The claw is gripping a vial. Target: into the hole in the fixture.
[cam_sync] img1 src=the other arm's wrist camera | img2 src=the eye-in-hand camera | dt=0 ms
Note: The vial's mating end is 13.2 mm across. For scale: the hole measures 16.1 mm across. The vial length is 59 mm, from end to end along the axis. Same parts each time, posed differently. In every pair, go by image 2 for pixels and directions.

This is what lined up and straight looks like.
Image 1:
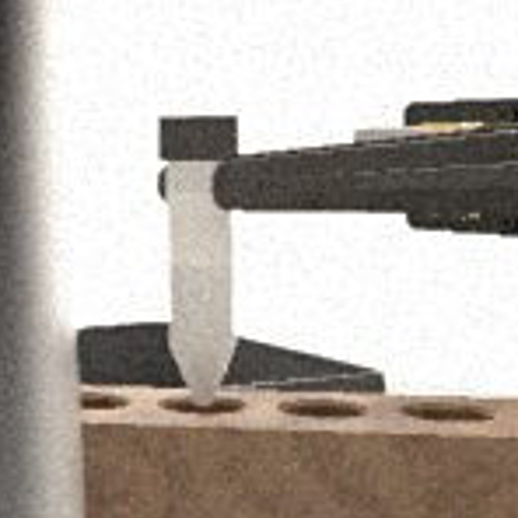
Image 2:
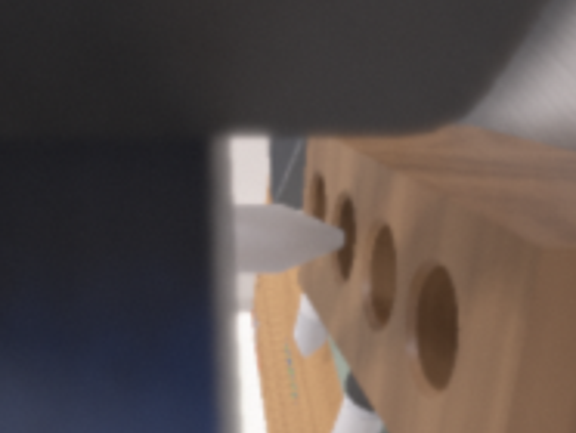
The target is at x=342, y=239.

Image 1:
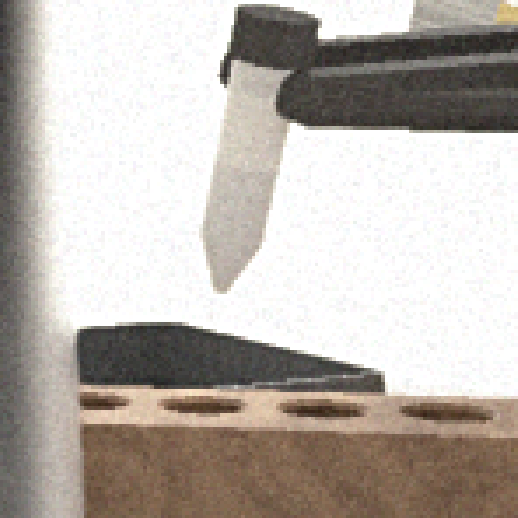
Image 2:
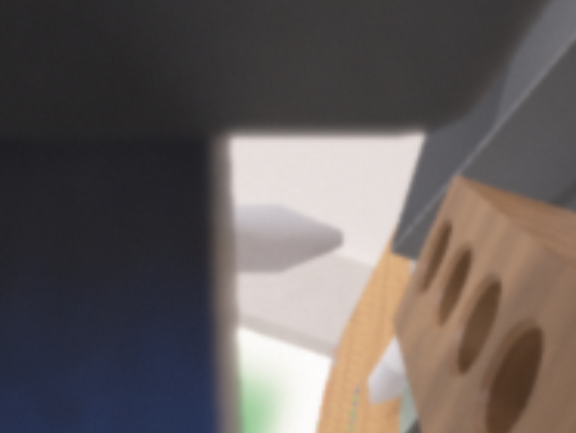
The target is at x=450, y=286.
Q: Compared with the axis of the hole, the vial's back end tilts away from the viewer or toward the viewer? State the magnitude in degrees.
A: Toward, 9.5°
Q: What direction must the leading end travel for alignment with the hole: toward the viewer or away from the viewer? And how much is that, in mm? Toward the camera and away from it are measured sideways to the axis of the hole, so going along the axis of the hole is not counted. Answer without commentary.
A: Away, 4.1 mm

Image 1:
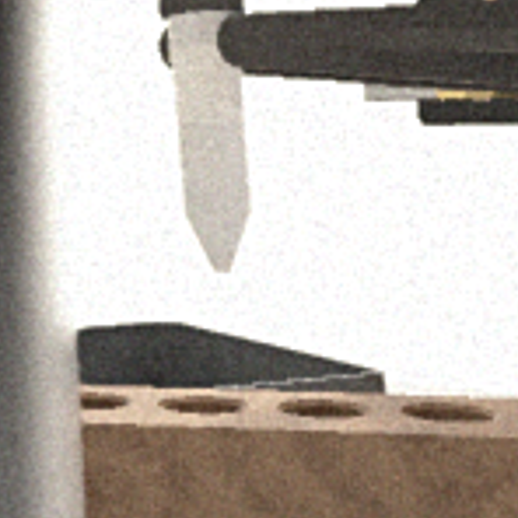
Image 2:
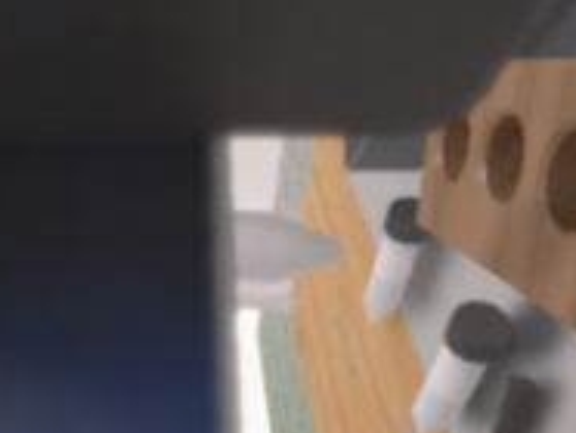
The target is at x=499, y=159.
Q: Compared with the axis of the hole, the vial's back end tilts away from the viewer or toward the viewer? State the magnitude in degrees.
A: Away, 2.9°

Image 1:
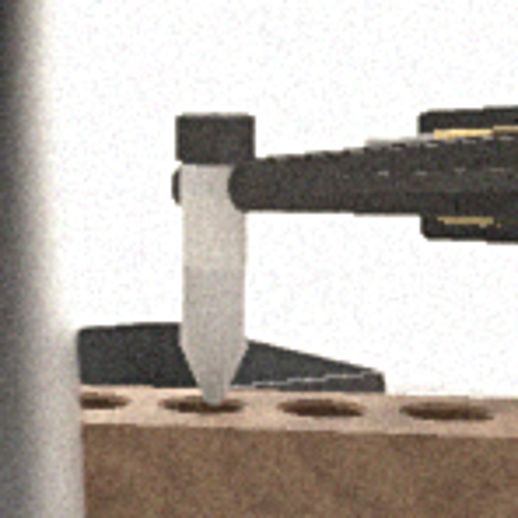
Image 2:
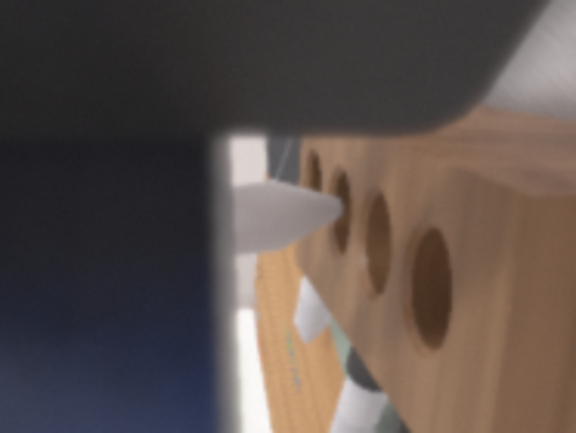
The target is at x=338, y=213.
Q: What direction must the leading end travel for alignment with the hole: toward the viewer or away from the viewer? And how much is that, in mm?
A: Away, 2.2 mm

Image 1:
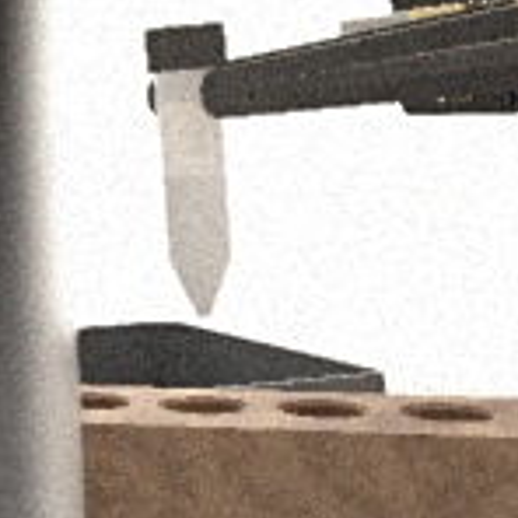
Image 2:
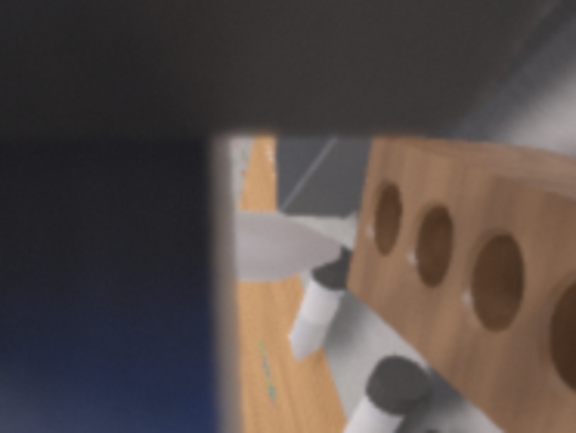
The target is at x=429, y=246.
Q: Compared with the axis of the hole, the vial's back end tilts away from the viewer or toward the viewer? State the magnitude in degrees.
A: Away, 2.9°
